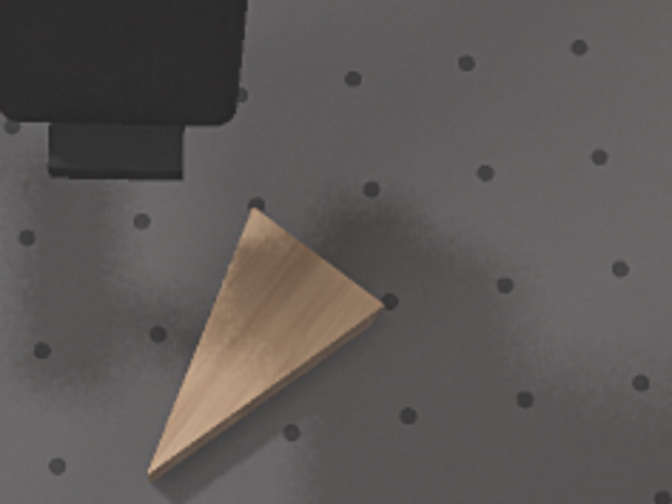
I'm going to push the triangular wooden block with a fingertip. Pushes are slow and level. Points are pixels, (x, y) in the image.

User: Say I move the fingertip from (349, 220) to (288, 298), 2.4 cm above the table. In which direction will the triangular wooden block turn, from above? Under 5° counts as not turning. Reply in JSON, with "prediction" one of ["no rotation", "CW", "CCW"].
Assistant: {"prediction": "no rotation"}
